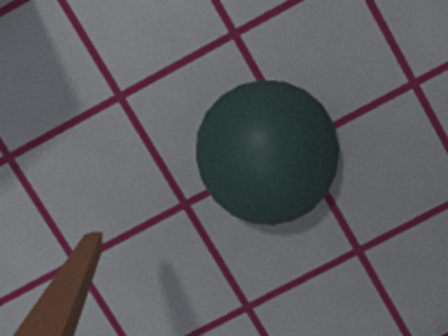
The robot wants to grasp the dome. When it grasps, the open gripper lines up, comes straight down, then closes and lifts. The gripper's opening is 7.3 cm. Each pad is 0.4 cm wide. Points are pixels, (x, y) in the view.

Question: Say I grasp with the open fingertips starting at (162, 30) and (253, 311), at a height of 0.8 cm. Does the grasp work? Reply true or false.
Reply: false
